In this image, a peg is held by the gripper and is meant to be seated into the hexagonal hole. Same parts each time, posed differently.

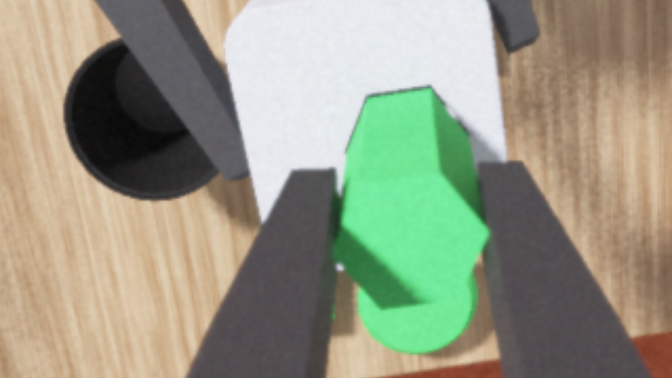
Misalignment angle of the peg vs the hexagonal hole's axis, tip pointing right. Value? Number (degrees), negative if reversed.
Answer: 0
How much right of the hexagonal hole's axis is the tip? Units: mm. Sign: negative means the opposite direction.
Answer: 0
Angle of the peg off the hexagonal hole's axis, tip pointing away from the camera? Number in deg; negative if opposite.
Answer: 0
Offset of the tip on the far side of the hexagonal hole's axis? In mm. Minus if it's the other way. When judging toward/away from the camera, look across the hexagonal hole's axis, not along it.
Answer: 0
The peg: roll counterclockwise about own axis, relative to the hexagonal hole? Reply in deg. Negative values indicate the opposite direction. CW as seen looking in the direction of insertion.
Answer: 0

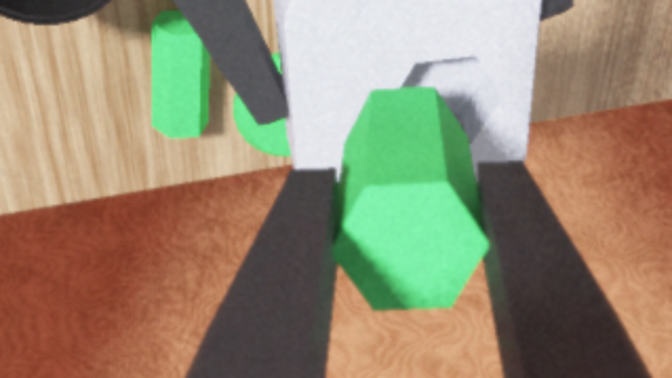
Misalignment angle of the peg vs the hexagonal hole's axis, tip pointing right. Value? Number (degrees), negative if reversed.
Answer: 5
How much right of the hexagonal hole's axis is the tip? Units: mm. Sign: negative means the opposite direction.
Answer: -10
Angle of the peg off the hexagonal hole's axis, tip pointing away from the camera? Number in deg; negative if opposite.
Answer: 19
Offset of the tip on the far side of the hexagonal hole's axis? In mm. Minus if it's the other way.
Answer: -6
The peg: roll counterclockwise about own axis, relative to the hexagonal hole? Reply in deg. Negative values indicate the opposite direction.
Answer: 1

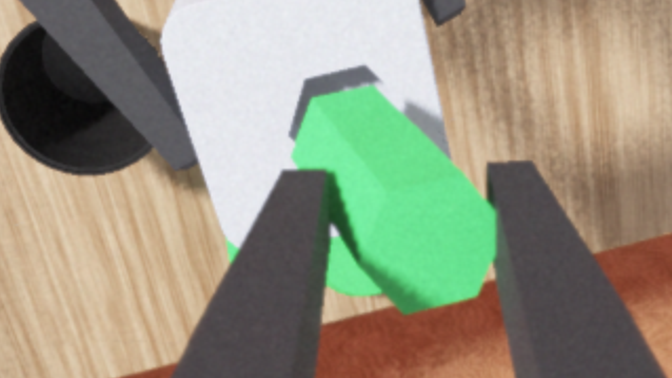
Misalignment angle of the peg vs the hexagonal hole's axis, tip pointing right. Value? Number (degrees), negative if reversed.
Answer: -12
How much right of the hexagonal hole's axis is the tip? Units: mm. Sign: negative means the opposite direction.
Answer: 0
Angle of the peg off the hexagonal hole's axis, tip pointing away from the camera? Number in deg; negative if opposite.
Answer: 1
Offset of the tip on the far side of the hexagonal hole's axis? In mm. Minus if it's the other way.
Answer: 0
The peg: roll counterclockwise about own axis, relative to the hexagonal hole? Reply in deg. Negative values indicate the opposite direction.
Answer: -6
